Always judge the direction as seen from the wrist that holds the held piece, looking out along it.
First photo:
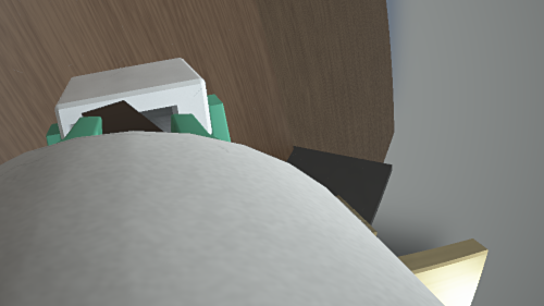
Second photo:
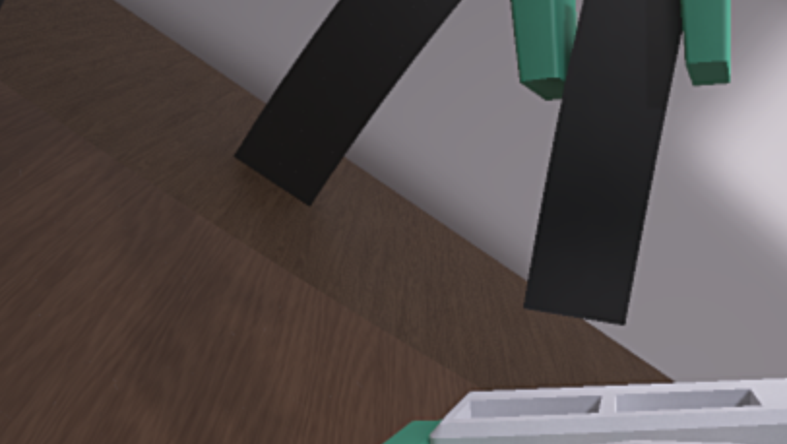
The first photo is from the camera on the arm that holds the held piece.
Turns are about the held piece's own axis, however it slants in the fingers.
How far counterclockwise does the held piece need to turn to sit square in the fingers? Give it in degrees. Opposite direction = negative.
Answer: -13
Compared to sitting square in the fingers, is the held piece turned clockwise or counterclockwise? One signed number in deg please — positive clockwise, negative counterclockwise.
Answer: -13
